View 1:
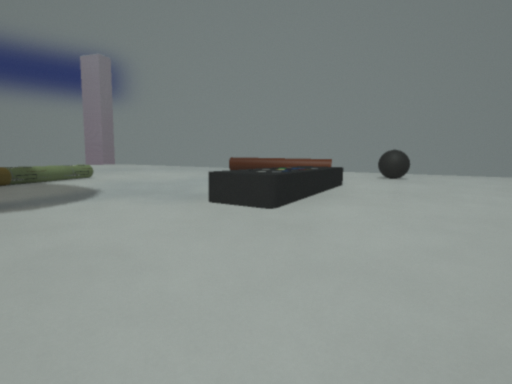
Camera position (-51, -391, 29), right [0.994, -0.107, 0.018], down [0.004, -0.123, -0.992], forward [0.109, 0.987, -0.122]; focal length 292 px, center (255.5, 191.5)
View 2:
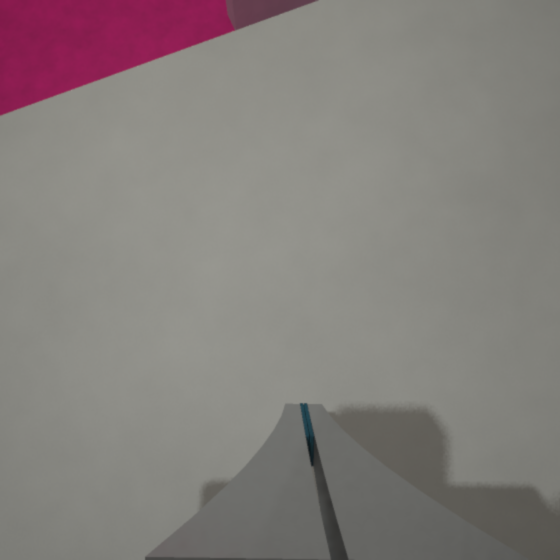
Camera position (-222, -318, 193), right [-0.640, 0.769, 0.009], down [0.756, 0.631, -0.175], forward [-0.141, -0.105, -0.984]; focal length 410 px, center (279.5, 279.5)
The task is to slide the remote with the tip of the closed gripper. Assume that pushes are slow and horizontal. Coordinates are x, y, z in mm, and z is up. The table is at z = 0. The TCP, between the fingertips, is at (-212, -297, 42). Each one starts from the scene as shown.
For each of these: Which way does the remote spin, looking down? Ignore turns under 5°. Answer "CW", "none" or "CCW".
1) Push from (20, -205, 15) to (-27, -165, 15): CW
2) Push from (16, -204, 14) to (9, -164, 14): CW
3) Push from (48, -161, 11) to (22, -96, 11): CCW
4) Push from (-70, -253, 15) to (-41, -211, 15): none
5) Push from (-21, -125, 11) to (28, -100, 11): CW
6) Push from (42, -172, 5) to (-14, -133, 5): CW
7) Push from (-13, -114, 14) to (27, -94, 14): CW
